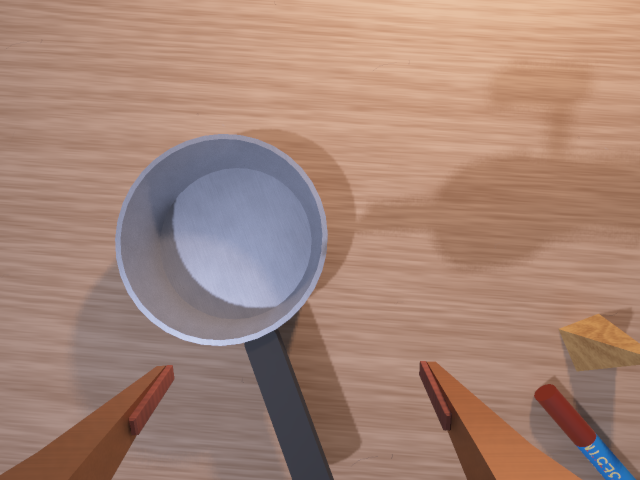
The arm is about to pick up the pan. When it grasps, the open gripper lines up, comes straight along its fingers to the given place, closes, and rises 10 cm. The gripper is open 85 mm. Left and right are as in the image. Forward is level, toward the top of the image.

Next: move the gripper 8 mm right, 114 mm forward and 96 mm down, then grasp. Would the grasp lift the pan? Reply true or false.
false
